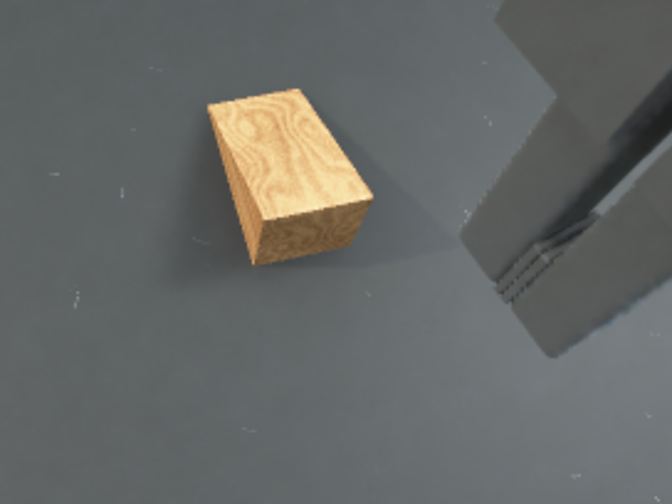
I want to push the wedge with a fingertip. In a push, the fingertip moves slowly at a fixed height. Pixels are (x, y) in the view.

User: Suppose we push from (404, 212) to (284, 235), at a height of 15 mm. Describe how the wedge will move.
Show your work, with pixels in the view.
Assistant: In the view, it goes mostly left.
The center of mass is at (288, 181).
The push's line passes below the center of mass.
Pushing left, below the center of mass, turns it clockwise.
Answer: It slides, and turns clockwise by about 40° (seen from above).
